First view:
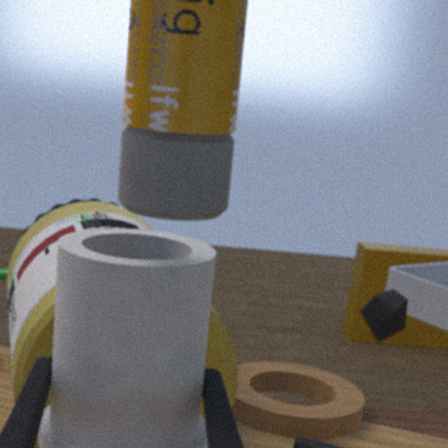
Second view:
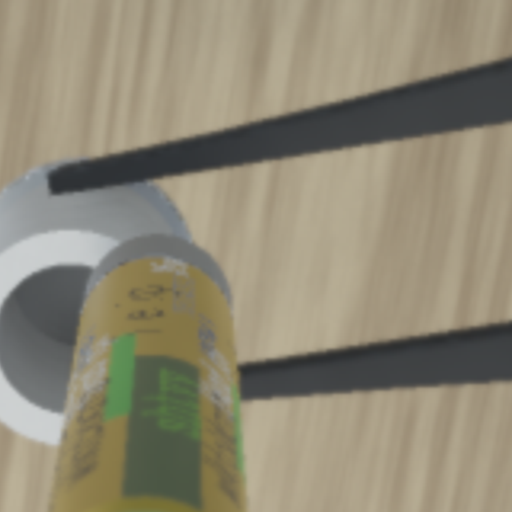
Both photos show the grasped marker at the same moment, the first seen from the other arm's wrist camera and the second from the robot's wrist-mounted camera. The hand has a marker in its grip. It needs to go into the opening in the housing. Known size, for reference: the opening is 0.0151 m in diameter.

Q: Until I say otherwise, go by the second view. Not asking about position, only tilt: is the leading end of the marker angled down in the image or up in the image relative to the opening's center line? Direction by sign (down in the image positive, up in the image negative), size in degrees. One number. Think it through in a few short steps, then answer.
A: Leading end at (158, 304)
50 mm back along its center line: (150, 477)
If it were straight, that would be at (150, 476)
The difference has a component of 1.0 px down in the image
At about 13.19 px/mm, that's 1.0 / 13.19 = 0.1 mm
Its tail end leans asin(0.1 / 50) = 0° that way
Final answer: 0

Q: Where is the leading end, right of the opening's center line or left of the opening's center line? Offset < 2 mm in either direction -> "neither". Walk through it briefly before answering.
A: Leading end at (158, 304), opening at (71, 340)
Gap along the axis ≈ 6.9 mm
Pushed straight in, it lands at (159, 286)
Its miss has a component of 88.0 px right
Scale that way ≈ 10.43 px/mm
Offset = 88.0 / 10.43 = 8.4 mm
Final answer: right

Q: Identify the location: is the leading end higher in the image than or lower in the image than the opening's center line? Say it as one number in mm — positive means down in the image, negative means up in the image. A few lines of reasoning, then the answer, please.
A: Leading end at (158, 304), opening at (71, 340)
Gap along the axis ≈ 6.9 mm
Pushed straight in, it lands at (159, 286)
Its miss has a component of 54.0 px up in the image
Scale that way ≈ 10.14 px/mm
Offset = 54.0 / 10.14 = 5.3 mm
Final answer: -5.3

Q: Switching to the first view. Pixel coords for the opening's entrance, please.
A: (137, 246)

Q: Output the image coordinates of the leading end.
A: (172, 210)

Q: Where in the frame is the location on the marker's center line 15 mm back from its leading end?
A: (182, 86)

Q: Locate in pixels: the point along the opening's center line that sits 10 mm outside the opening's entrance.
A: (142, 172)

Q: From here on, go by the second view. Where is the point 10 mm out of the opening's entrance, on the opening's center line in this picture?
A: (66, 368)

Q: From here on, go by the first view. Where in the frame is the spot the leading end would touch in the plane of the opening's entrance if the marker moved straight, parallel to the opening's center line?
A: (167, 264)
